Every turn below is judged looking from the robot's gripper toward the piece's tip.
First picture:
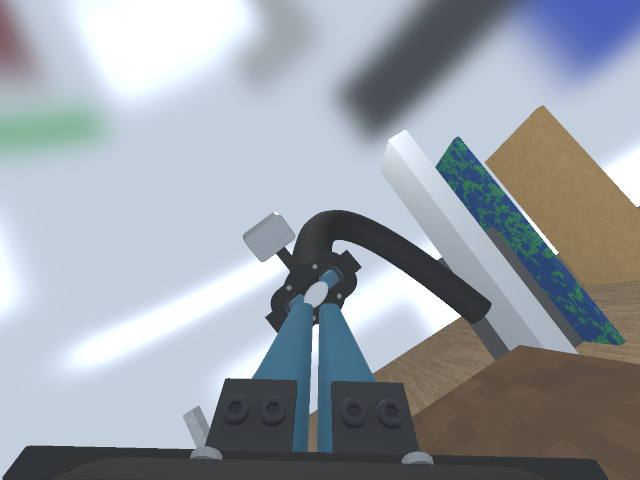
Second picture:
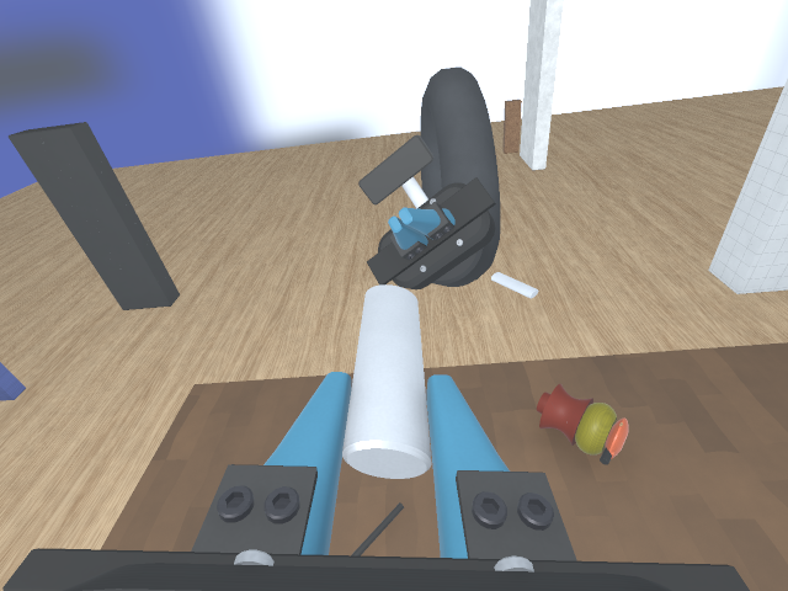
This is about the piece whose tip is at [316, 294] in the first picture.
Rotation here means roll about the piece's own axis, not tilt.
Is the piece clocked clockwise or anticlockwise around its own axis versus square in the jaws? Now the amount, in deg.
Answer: Clockwise, 11°

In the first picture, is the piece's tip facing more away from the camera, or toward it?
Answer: Toward

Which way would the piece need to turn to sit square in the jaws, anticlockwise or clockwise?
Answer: Anticlockwise
